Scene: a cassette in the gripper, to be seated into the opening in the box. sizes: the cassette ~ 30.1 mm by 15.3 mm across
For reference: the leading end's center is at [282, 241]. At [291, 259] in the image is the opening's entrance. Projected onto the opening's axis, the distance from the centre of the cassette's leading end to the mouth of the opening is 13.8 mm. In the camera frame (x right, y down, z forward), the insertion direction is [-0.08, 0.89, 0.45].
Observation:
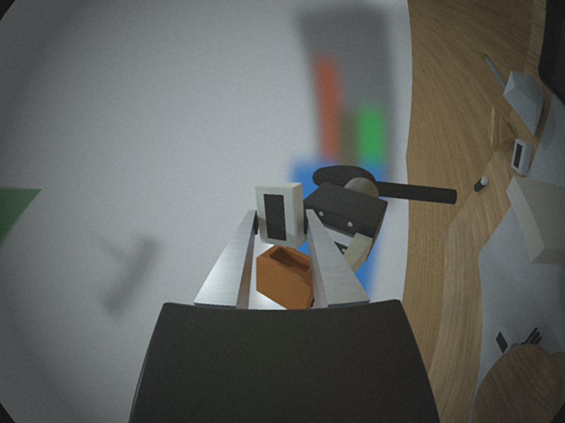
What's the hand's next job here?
Tilt the cassette's tail end 9 deg right and 7 deg towards the camera, pivoting on its leading end. Turn it 9 deg clockwise, as seen from its tail end. Shift the cassette 8.4 mm right and 2.5 mm towards the camera. Then slide it straight in.
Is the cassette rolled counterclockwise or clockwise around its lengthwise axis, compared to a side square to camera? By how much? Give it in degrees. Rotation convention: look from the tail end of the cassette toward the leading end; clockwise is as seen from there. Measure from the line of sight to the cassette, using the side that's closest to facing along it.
clockwise, 28 deg
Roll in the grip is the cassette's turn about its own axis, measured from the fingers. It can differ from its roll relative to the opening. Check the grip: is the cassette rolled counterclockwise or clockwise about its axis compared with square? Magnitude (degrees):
clockwise, 27 deg
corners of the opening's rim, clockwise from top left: [268, 255], [281, 246], [314, 262], [303, 274]
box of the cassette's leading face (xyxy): [260, 234, 303, 248]
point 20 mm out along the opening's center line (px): [294, 237]
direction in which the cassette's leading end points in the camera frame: [0.06, 0.95, 0.32]
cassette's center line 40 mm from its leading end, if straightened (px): [286, 190]
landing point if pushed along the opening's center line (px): [280, 255]
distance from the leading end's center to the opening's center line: 8.8 mm
